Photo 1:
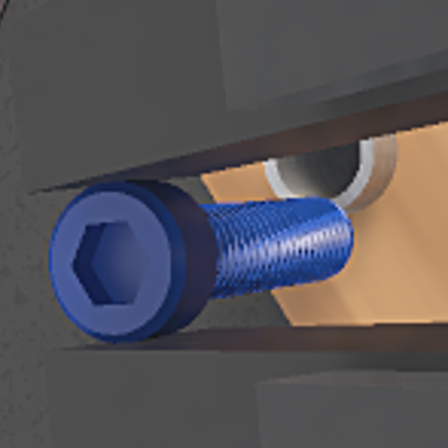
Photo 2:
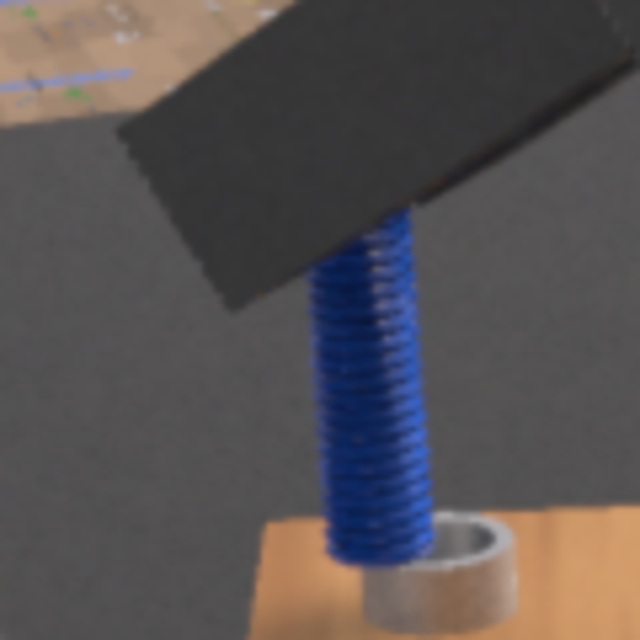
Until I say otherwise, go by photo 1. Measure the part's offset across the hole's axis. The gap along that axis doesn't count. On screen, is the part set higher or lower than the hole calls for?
lower
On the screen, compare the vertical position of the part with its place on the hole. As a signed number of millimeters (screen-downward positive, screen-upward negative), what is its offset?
+7.7 mm
